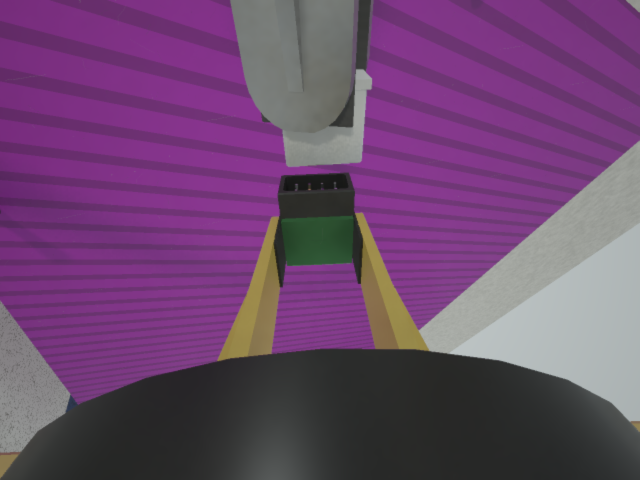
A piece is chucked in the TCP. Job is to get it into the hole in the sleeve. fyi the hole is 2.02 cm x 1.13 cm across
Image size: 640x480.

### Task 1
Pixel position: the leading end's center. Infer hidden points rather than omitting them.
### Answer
(322, 156)
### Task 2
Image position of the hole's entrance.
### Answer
(315, 182)
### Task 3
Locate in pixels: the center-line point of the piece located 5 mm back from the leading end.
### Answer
(322, 138)
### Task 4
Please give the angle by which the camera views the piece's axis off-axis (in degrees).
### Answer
66
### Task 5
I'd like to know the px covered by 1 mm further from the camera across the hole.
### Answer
1.3
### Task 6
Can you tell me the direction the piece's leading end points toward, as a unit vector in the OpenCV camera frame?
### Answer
[0.03, 0.75, 0.66]
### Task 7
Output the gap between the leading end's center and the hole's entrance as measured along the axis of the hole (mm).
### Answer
10.9
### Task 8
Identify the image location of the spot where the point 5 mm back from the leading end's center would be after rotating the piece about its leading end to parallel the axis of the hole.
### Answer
(322, 137)
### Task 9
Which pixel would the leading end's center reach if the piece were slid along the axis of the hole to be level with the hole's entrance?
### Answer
(323, 192)
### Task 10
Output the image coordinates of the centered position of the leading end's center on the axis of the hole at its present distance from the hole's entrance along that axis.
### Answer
(314, 147)
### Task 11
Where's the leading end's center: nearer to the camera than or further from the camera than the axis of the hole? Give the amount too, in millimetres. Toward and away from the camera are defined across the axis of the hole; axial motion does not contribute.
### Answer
7.6 mm nearer
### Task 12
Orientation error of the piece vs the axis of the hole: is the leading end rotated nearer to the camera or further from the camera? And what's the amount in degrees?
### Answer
5° further
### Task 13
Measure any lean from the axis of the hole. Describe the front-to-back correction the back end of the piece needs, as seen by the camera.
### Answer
Leaning away from the camera
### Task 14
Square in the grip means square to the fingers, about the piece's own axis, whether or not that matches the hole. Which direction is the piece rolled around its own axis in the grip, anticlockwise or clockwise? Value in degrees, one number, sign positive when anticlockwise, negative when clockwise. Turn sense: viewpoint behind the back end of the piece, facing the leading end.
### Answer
19
